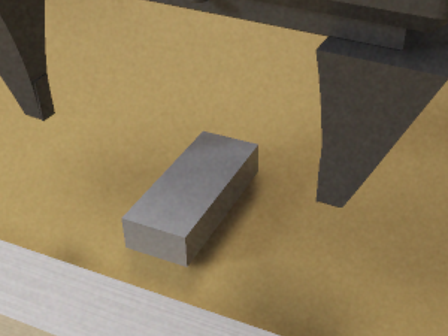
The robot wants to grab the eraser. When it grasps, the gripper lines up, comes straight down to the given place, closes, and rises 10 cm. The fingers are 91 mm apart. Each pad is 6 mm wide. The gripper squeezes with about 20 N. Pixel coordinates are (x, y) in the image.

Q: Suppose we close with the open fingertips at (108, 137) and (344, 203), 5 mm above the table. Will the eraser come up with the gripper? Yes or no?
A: Yes
